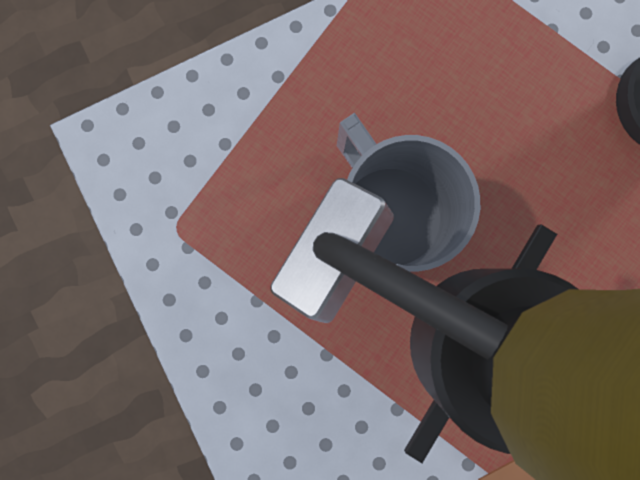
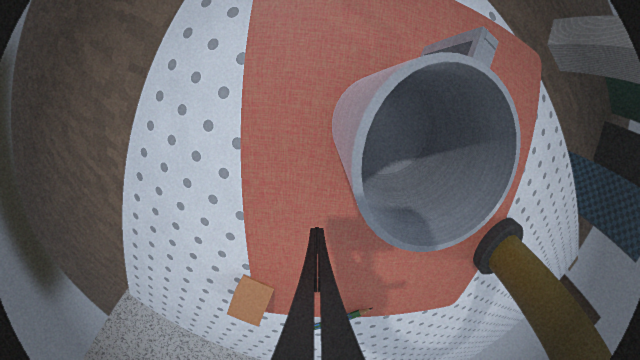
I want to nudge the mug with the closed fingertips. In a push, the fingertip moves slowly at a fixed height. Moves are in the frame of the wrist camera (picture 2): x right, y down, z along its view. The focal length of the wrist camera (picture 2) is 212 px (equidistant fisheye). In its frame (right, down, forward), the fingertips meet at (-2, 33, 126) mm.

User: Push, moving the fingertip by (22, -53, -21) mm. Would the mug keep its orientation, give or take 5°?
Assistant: No
